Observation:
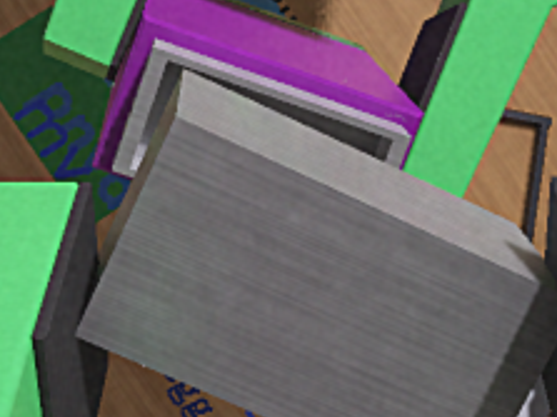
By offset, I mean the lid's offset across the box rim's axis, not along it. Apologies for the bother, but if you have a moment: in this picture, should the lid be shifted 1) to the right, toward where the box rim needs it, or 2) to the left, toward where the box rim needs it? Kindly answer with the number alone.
2
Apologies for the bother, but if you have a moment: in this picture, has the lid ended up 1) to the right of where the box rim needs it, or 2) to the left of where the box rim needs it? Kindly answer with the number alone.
1
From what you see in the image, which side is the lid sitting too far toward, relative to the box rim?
The right
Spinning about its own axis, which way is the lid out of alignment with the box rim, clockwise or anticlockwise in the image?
It's out clockwise.
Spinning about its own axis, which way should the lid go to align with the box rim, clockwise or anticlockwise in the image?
It should go anticlockwise.
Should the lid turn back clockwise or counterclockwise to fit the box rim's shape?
counterclockwise
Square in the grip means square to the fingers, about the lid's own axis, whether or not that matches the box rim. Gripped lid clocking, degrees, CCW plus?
-27°
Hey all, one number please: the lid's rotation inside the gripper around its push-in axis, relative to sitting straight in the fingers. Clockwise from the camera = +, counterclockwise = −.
27°
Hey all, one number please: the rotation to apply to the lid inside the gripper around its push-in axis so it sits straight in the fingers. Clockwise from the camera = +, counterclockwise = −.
-27°
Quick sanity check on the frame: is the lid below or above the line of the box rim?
Below
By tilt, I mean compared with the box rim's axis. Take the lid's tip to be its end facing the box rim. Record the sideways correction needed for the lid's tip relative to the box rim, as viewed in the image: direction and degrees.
Left, 2°
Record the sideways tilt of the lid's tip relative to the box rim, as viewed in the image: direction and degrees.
Right, 2°
